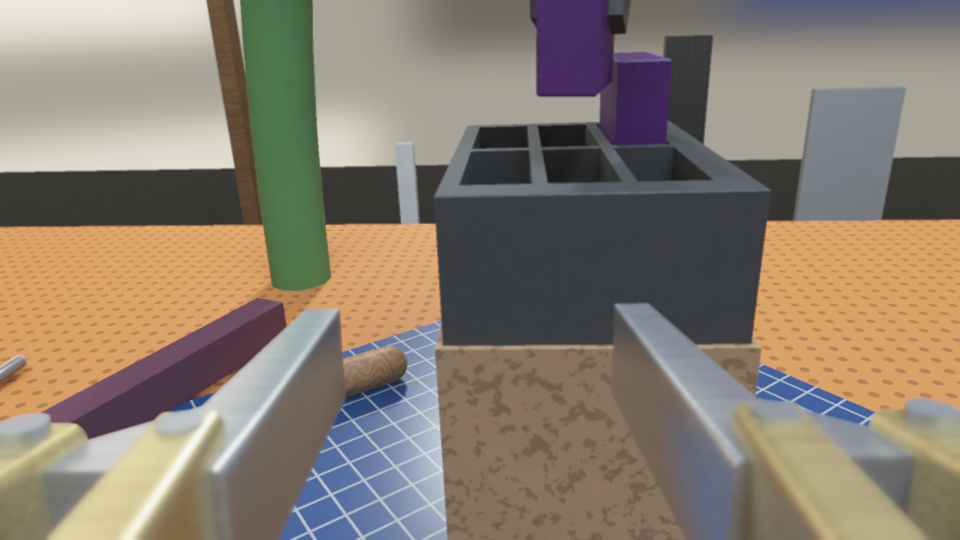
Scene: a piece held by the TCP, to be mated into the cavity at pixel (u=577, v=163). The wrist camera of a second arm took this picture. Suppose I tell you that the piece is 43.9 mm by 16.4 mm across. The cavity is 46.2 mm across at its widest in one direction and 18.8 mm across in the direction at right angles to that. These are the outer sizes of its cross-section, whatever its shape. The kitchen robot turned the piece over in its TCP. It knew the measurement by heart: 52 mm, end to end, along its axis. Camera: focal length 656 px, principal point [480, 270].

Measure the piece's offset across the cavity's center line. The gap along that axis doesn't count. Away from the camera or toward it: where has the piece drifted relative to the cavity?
Away from it
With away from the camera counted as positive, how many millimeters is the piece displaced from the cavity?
14.3 mm
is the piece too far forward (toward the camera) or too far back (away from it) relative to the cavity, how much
too far back, 14.3 mm
